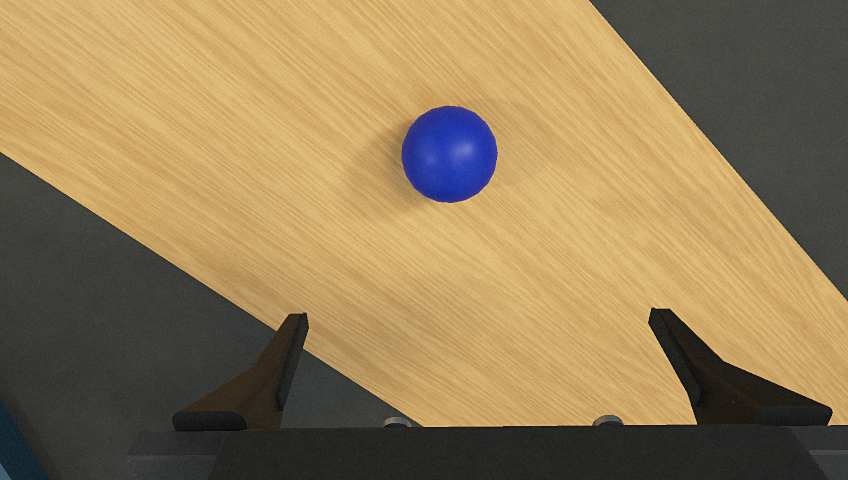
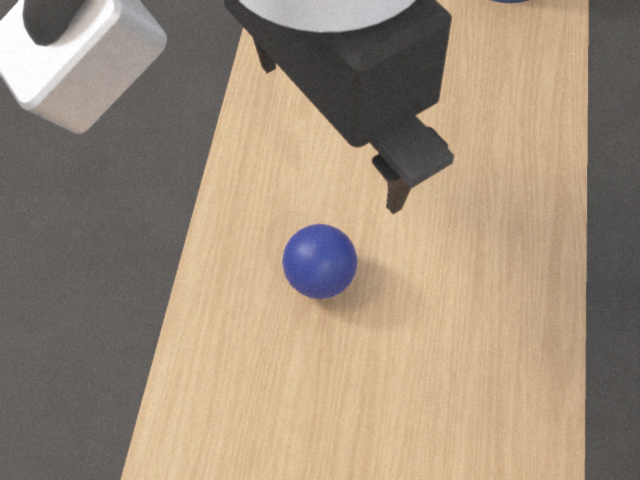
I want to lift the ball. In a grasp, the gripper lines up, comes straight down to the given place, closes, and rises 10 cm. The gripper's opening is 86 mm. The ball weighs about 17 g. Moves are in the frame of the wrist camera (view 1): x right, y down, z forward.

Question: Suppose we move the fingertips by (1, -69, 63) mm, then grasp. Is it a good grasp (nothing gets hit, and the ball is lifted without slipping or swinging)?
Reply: No
